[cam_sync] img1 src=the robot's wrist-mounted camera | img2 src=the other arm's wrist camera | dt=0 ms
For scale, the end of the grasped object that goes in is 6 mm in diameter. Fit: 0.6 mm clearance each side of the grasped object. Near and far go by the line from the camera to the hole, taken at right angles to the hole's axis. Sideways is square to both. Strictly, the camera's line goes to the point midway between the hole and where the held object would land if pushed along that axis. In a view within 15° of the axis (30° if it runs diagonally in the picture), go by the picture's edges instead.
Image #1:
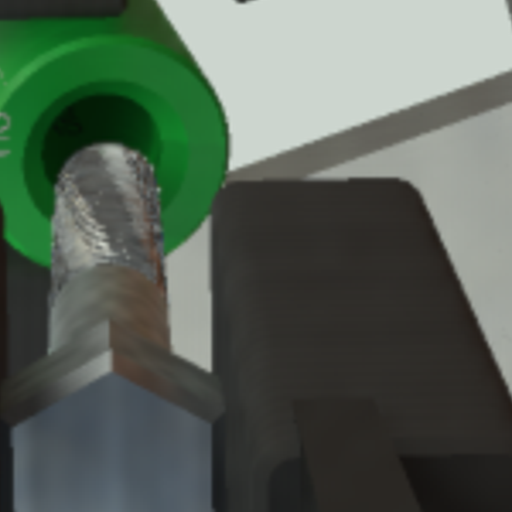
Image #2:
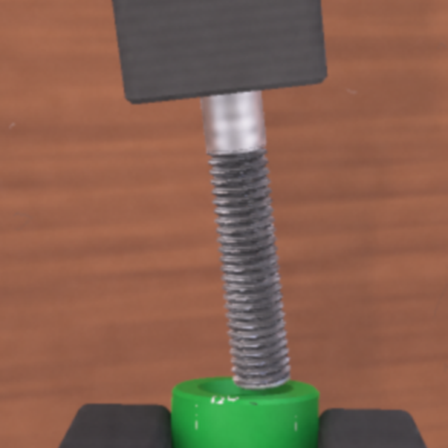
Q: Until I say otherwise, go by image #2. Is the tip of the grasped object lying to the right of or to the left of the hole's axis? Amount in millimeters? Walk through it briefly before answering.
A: Tip at [262, 380], hole at [245, 387]
Gap along the axis ≈ 0.8 mm
Pushed straight in, it lands at [262, 387]
Its miss has a component of 16.7 px to the right
Scale that way ≈ 9.92 px/mm
Offset = 16.7 / 9.92 = 1.7 mm
Answer: Right, 1.7 mm
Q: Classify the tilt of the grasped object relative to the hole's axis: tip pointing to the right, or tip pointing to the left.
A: Right
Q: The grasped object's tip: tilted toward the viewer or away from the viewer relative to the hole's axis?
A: Away
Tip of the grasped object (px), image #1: [106, 191]
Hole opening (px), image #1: [106, 159]
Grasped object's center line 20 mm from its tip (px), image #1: [109, 298]
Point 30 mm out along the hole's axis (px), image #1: [227, 396]
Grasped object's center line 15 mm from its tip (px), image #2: [246, 235]
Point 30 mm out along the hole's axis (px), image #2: [251, 86]
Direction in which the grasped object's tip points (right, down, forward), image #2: [0.11, 0.96, 0.25]
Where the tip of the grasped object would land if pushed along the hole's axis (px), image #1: [104, 186]
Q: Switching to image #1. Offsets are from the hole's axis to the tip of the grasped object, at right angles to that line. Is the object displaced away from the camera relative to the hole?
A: Yes
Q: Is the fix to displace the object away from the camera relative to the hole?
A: No
